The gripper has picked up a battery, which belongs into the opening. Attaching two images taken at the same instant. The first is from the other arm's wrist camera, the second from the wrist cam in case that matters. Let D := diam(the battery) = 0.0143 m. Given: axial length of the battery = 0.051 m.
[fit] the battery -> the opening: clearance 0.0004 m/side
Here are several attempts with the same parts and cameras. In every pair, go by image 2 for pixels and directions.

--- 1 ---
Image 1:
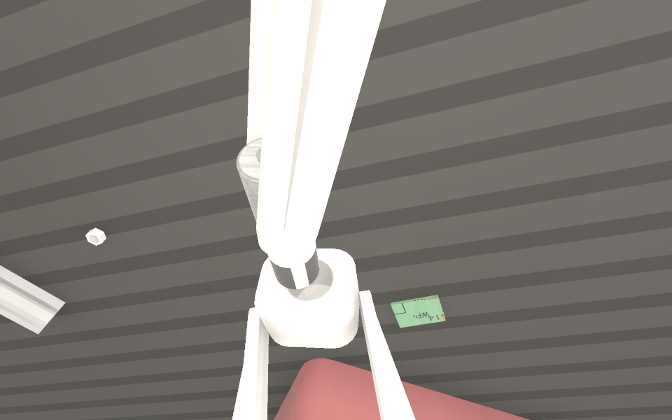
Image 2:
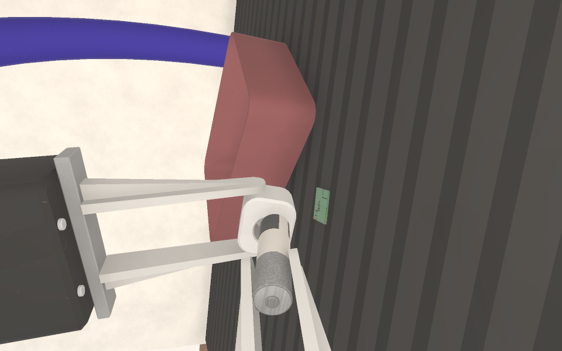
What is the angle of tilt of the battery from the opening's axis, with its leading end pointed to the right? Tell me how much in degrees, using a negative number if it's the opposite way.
4
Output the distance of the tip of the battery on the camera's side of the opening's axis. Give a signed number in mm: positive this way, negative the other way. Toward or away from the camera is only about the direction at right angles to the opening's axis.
3.2
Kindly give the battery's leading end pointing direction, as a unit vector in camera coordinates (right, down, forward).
[0.00, -0.39, 0.92]

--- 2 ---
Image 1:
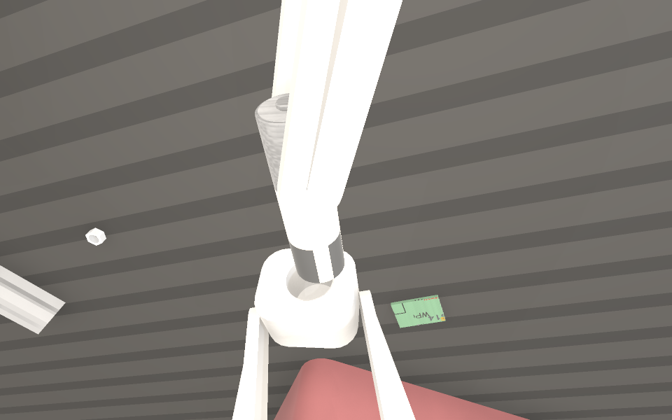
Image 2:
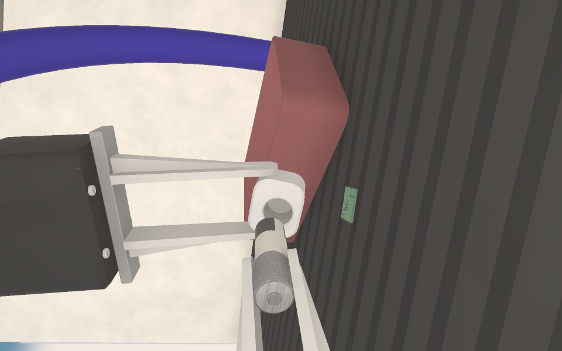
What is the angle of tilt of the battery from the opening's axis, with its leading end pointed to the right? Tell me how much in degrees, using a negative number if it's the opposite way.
-8
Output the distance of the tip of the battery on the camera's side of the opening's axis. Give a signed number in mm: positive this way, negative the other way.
-5.5
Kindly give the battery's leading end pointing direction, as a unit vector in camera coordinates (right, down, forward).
[-0.06, -0.32, 0.95]

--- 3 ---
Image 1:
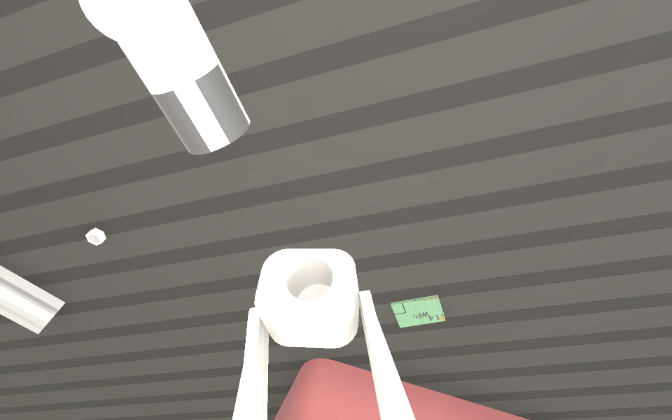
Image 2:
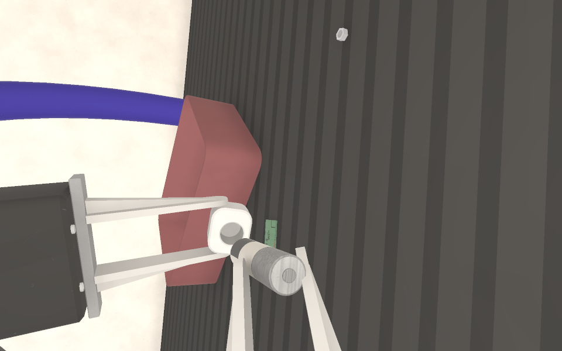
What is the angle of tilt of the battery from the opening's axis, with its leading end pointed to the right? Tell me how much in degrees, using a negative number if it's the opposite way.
-14
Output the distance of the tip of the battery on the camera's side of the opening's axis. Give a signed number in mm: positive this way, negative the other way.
8.8
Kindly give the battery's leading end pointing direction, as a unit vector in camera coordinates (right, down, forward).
[-0.41, 0.05, 0.91]

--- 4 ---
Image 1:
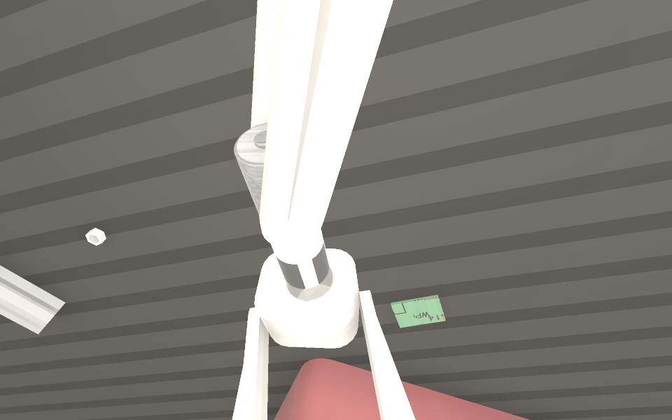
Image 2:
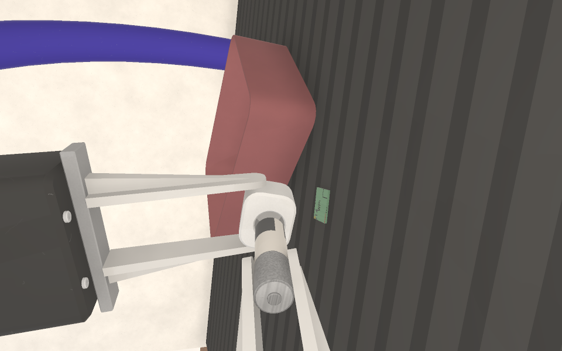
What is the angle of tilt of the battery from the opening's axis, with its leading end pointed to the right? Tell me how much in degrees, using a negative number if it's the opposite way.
0
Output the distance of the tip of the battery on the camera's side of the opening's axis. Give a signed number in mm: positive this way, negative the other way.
0.0
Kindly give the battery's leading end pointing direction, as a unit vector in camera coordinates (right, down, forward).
[-0.06, -0.32, 0.95]

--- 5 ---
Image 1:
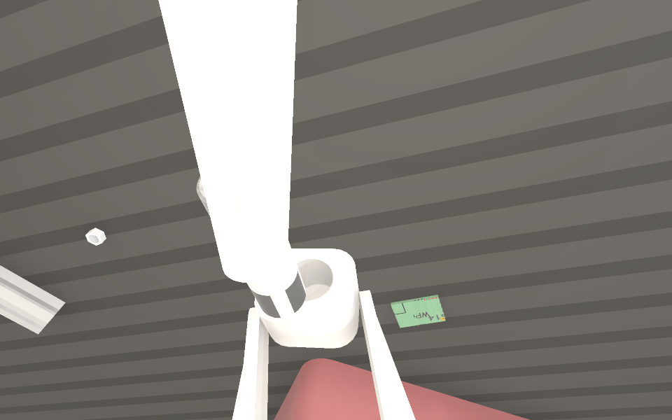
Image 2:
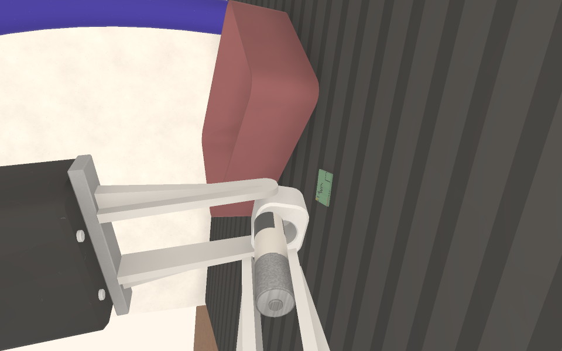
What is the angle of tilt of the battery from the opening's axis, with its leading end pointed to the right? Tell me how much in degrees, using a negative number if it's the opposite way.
0
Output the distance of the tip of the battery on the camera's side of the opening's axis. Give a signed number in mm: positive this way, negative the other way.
8.7
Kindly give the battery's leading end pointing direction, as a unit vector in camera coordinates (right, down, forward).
[-0.08, -0.44, 0.90]
